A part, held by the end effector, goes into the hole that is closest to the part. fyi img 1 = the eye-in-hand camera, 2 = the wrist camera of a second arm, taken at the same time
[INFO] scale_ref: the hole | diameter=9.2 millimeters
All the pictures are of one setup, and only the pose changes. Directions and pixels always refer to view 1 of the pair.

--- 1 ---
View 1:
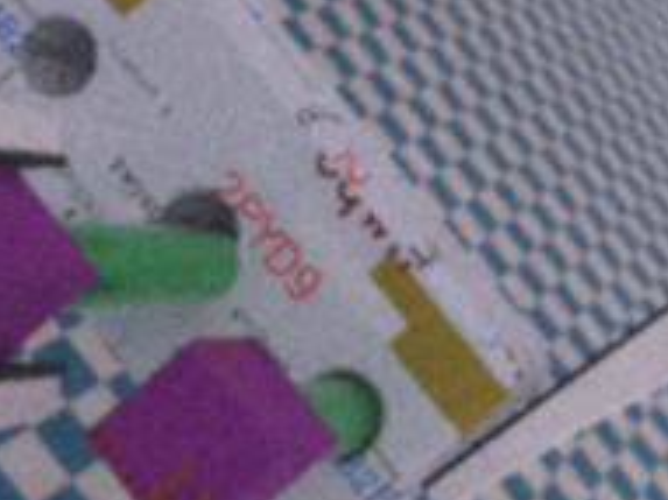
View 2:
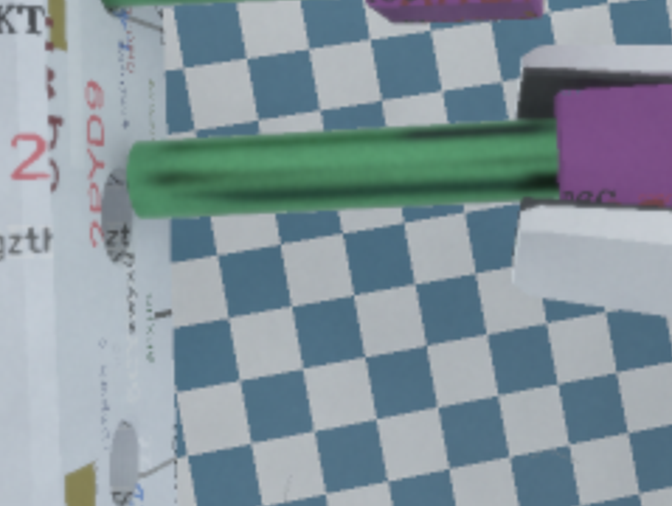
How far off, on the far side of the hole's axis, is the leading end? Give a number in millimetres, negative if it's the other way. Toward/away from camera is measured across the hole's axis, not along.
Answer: -2.1
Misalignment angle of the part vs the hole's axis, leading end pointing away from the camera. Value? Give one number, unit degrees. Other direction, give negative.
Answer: 0
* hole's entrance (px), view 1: (194, 232)
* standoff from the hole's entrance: 1.9 mm

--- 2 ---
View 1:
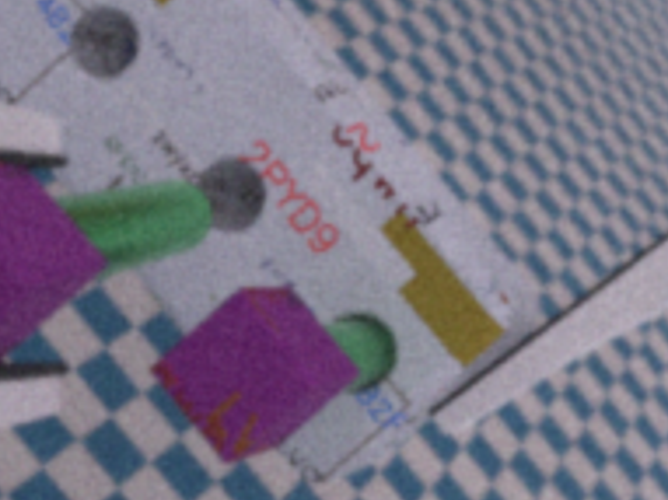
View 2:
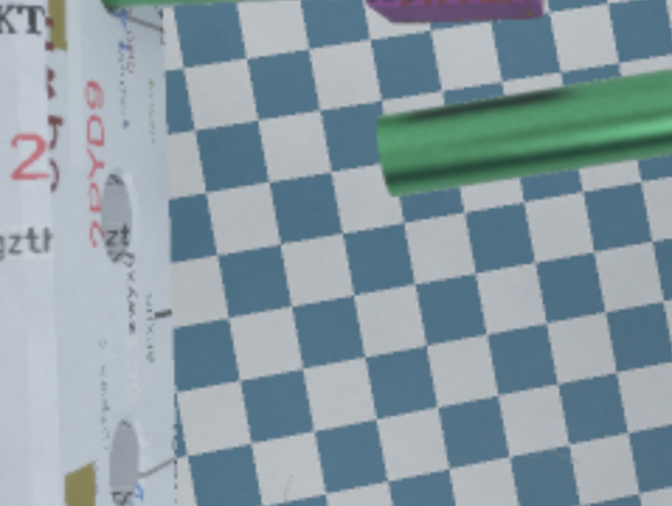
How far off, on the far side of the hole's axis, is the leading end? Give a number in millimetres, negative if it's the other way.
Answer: -4.9
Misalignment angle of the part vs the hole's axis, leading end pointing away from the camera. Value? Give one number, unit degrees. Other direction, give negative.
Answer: +5
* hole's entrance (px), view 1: (228, 195)
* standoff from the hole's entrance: 28.1 mm

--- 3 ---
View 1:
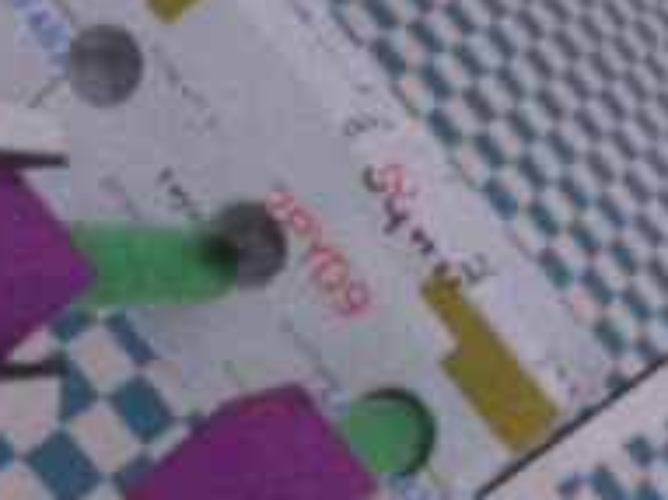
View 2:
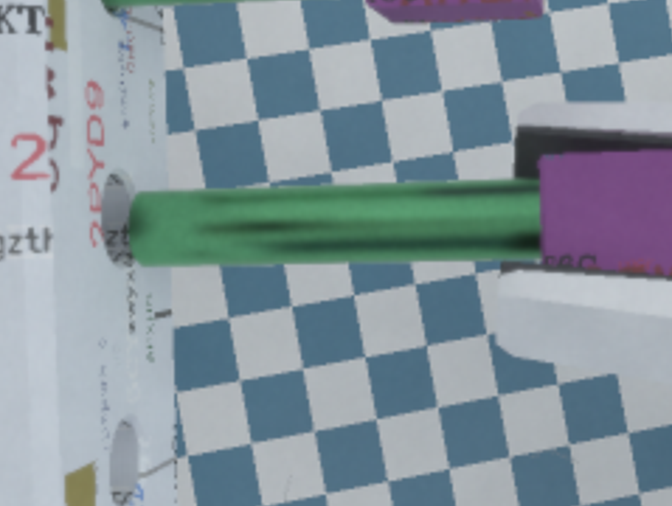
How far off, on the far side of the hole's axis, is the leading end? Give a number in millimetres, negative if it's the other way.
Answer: +4.4
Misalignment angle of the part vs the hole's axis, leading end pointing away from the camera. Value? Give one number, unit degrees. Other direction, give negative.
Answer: +4
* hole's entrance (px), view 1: (243, 246)
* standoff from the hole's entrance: 0.8 mm
